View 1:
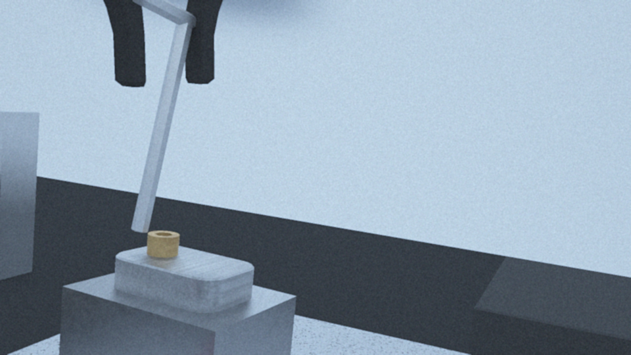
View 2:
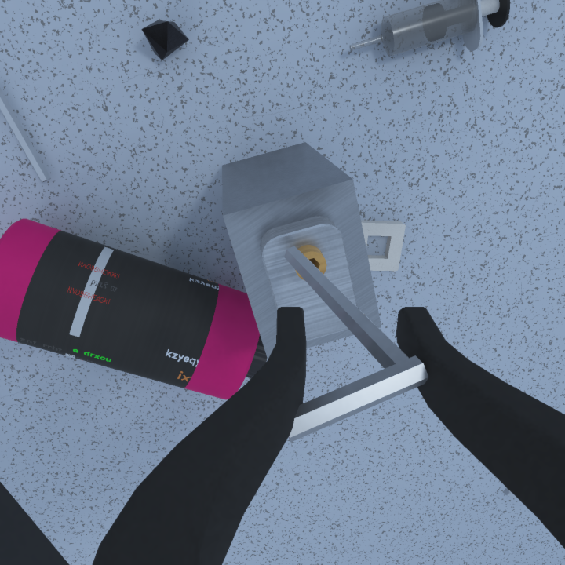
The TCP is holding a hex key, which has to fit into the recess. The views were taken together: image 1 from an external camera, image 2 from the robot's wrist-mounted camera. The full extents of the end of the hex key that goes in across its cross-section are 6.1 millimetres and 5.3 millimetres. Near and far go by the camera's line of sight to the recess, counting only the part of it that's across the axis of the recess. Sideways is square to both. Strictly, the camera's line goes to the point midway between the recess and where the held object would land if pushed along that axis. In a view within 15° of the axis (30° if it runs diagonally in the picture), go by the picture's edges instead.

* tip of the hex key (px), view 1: (139, 231)
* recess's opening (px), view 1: (163, 234)
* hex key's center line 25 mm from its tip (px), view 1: (153, 164)
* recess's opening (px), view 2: (311, 266)
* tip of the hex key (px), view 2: (291, 253)
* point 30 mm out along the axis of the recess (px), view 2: (327, 301)
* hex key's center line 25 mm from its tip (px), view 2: (316, 279)
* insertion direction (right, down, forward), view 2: [-0.12, -0.39, 0.92]
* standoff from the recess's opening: 0.6 mm
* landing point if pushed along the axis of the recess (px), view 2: (291, 253)
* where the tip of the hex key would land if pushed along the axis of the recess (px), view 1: (139, 232)

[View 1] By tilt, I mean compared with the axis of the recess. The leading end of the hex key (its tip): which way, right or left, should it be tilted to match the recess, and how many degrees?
Right, 8°

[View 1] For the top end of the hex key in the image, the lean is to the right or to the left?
right

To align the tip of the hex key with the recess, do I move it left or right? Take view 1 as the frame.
right

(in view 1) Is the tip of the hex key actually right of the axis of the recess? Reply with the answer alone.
no

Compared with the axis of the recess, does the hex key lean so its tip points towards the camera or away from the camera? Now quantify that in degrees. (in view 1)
6° towards

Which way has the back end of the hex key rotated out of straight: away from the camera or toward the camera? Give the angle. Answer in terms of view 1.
Away from the camera, 6°
